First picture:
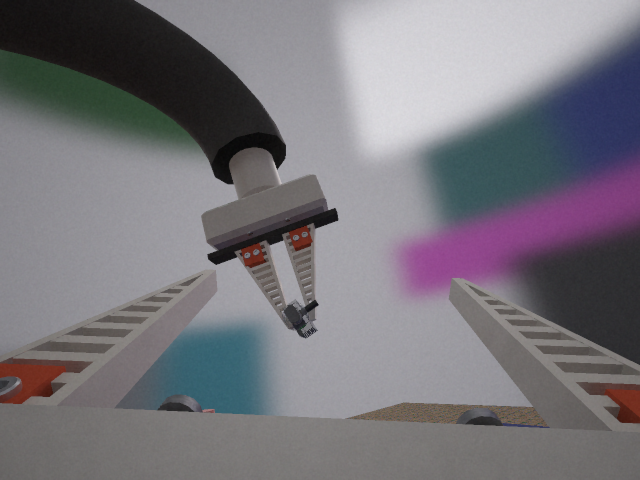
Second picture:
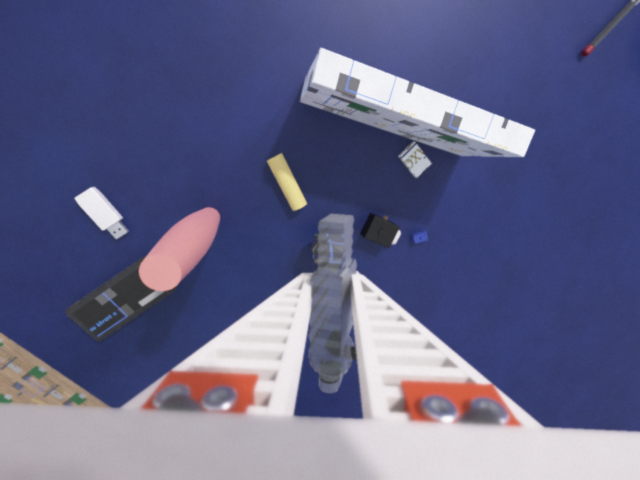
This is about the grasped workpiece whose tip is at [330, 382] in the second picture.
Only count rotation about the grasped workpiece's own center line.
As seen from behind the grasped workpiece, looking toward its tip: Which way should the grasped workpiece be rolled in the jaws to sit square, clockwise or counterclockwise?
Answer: Counterclockwise
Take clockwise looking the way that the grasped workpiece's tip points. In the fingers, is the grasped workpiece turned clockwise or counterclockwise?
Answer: Clockwise
